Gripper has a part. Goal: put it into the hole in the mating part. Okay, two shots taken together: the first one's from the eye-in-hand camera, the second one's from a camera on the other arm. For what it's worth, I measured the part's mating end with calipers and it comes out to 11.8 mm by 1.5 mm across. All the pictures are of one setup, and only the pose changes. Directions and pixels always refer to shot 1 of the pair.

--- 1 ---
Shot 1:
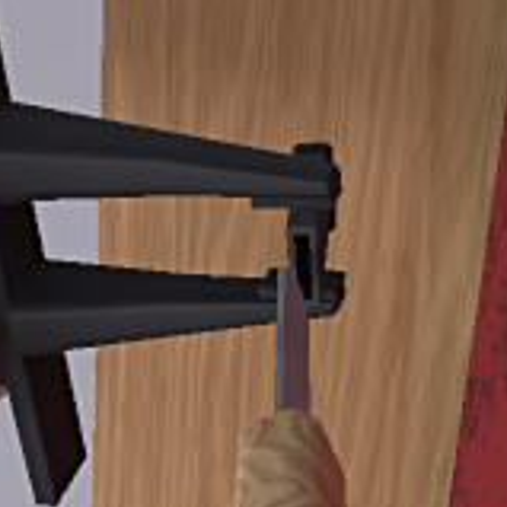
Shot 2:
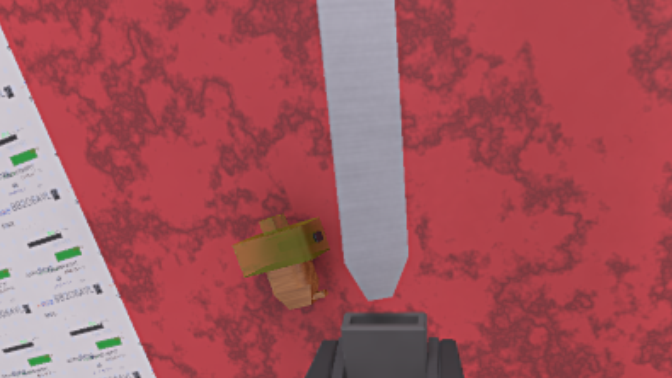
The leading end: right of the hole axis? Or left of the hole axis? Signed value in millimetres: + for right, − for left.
-1.6

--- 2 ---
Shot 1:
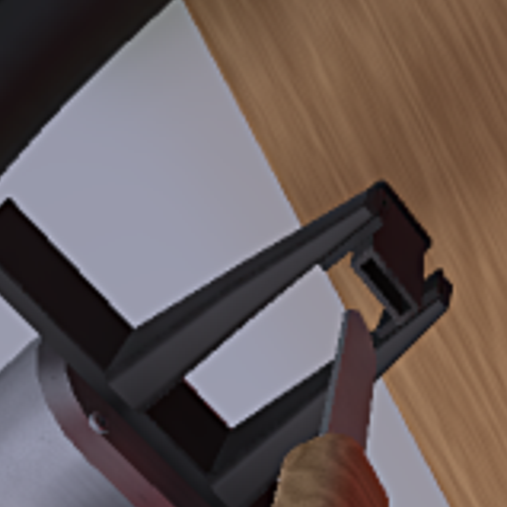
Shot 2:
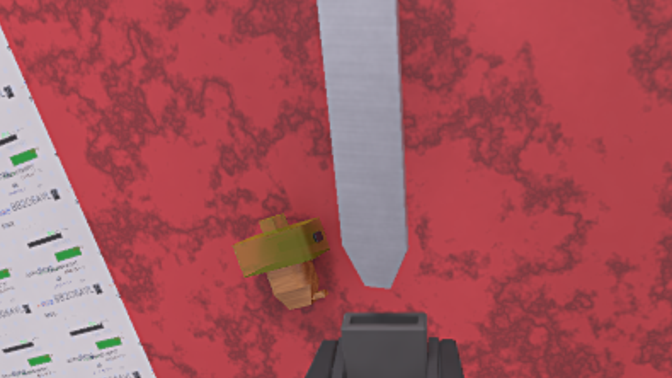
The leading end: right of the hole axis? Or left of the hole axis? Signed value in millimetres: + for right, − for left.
-3.7

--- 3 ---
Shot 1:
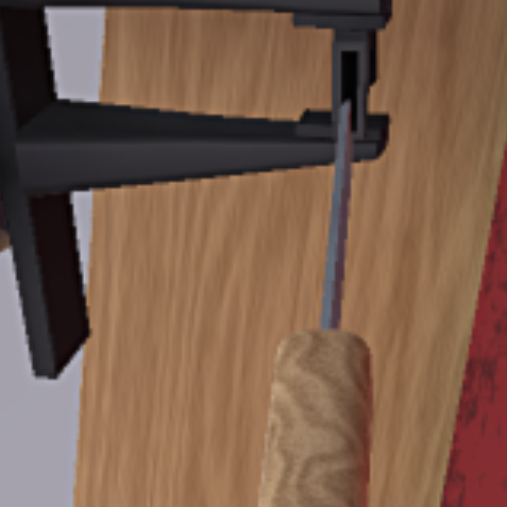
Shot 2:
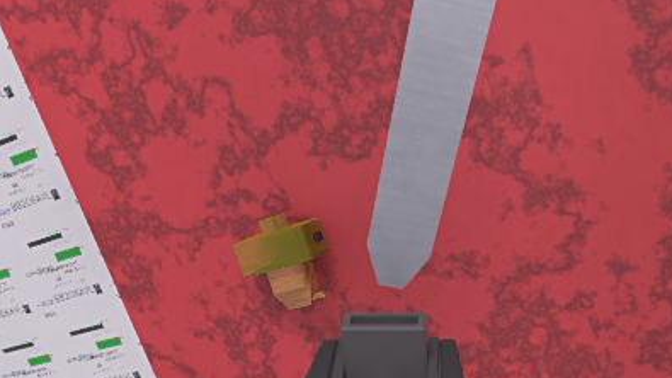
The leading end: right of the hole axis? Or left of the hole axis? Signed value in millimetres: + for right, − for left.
0.1
